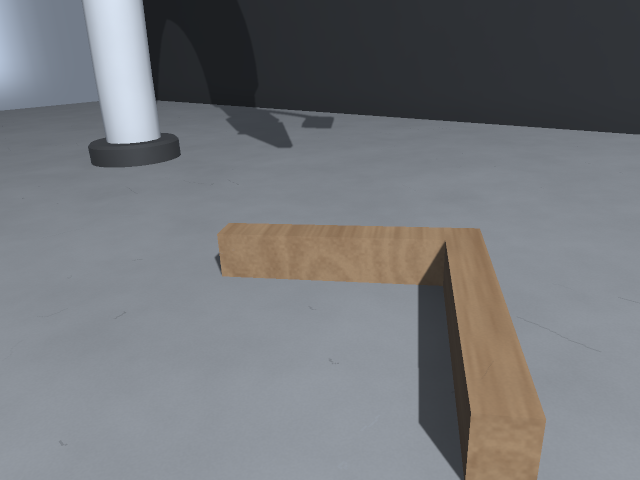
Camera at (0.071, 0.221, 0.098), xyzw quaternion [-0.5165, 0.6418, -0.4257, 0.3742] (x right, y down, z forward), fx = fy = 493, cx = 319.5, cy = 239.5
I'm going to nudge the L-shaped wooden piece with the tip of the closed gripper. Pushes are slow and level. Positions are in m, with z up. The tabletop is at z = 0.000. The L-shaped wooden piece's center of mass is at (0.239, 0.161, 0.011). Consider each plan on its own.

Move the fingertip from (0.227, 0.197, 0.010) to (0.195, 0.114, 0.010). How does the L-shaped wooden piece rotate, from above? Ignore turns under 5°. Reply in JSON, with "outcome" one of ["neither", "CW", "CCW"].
{"outcome": "CCW"}

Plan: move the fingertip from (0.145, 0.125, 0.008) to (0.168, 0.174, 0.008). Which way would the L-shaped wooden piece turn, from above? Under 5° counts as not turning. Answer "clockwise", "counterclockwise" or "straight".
clockwise

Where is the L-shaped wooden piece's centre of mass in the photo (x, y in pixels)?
(398, 283)
